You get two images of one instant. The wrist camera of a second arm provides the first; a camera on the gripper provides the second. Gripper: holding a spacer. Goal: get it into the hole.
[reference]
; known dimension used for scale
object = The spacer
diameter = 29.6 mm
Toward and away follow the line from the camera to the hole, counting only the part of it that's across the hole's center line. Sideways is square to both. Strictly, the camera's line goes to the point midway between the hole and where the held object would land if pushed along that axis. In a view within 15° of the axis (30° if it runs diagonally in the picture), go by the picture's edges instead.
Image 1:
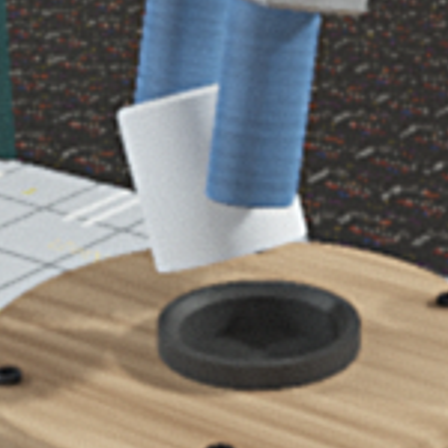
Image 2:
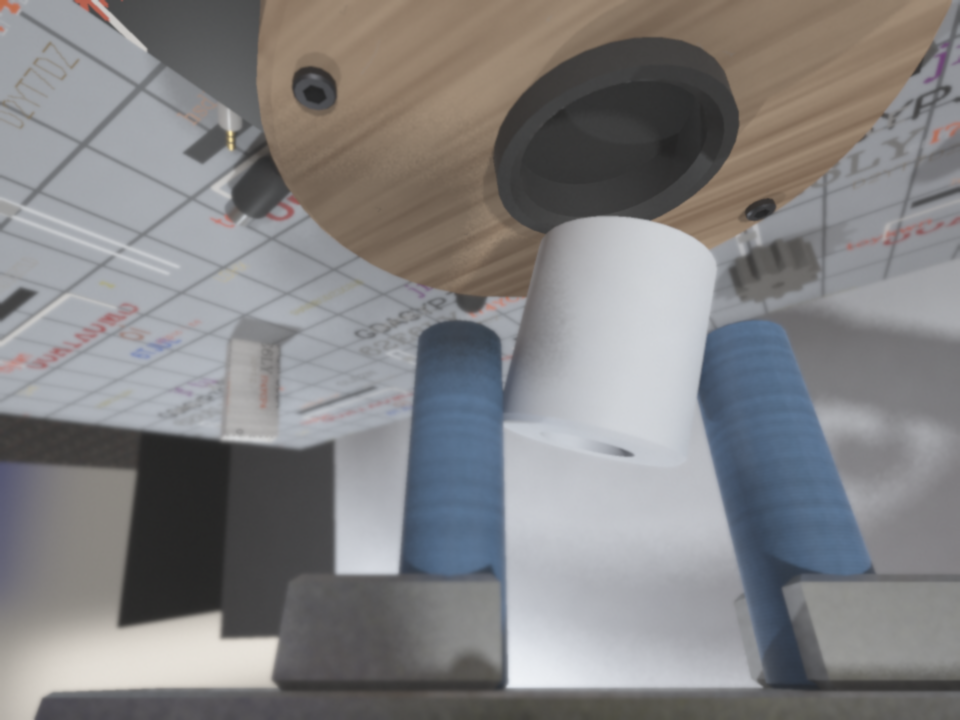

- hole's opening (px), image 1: (258, 320)
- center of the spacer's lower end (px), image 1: (231, 251)
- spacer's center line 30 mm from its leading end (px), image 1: (193, 100)
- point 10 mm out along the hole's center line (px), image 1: (258, 273)
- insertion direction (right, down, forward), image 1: [0.02, 0.94, 0.33]
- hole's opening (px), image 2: (613, 169)
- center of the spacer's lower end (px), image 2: (623, 264)
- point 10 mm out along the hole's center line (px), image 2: (625, 217)
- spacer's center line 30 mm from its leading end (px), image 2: (588, 434)
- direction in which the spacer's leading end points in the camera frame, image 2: [0.25, -0.94, 0.23]
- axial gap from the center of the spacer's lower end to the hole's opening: 16 mm
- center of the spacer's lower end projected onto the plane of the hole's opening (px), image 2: (605, 190)
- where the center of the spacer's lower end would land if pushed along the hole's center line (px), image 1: (233, 324)

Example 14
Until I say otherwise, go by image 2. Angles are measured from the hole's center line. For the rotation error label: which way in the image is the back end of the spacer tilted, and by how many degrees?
Left, 21.7°

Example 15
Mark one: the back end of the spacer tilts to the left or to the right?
left

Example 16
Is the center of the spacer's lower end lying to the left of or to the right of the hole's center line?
left

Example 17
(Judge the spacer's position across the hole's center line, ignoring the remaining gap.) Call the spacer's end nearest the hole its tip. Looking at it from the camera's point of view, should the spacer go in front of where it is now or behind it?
front

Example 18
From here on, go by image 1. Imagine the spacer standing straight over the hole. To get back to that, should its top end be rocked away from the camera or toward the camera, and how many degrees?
Toward the camera, 17.3 degrees.

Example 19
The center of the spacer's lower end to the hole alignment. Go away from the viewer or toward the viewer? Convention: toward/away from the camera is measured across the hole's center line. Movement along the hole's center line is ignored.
away

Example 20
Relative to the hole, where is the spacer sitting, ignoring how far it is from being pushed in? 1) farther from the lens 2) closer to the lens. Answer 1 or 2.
2
